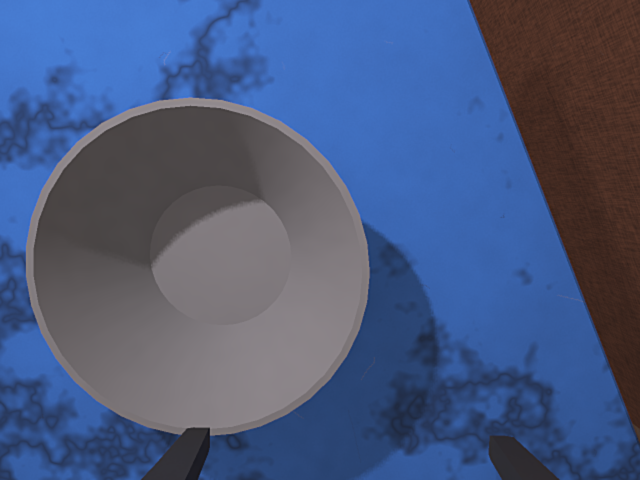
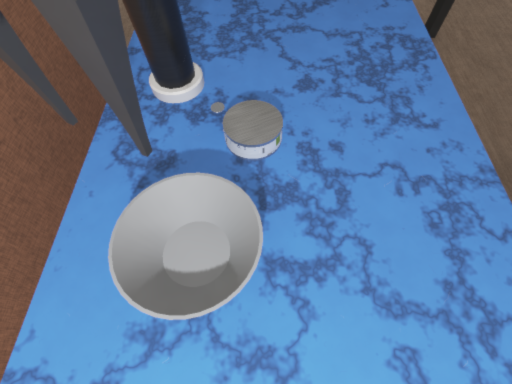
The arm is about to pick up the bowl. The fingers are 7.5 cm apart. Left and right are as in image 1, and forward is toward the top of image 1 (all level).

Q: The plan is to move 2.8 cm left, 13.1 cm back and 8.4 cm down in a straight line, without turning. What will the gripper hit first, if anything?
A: Nothing
